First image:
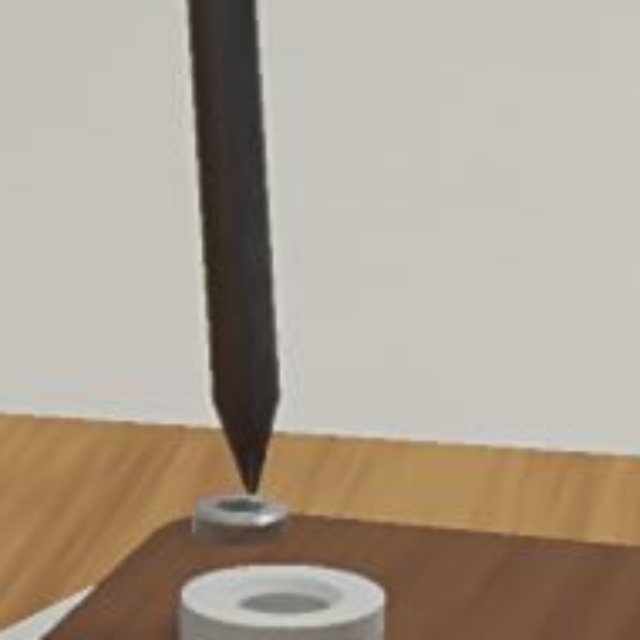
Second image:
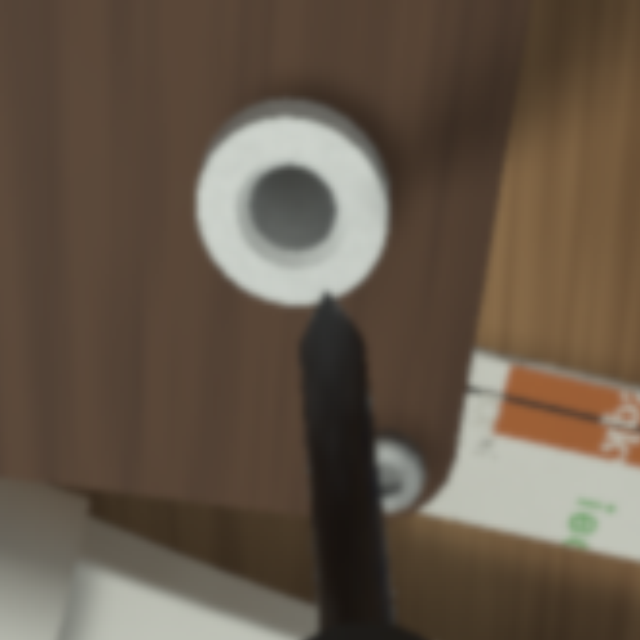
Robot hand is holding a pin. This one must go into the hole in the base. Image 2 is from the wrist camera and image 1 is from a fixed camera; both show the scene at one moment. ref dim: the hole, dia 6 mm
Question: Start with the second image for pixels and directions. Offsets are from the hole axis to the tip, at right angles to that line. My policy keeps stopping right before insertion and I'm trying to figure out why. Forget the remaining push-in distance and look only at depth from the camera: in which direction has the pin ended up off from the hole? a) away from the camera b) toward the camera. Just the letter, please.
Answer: a
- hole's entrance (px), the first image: (284, 595)
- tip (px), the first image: (252, 493)
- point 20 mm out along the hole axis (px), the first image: (298, 303)
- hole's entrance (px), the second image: (292, 215)
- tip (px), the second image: (327, 295)
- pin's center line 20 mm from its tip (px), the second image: (343, 473)
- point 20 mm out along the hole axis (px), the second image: (271, 380)
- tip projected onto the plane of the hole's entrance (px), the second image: (332, 247)
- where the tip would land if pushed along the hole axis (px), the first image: (247, 582)
